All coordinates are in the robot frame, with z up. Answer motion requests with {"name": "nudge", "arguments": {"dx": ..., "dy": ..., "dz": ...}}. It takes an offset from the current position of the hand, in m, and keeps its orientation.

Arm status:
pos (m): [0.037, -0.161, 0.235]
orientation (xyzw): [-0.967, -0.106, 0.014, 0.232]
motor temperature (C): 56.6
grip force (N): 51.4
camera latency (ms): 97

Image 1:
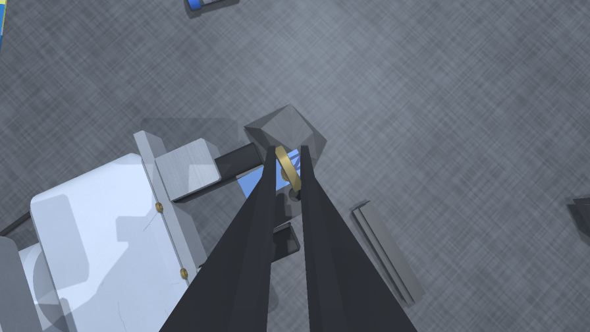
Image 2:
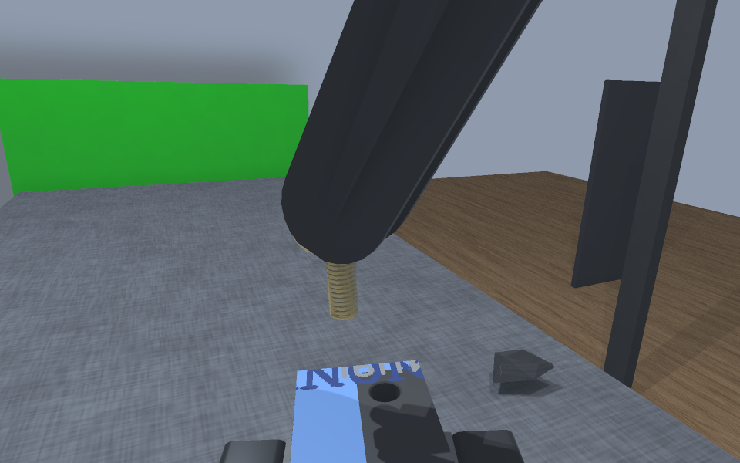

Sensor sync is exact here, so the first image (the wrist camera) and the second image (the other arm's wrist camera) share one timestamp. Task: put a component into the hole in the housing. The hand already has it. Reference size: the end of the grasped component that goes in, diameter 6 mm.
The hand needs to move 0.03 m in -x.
{"name": "nudge", "arguments": {"dx": -0.030, "dy": 0.000, "dz": 0.000}}
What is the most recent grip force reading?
51.4 N
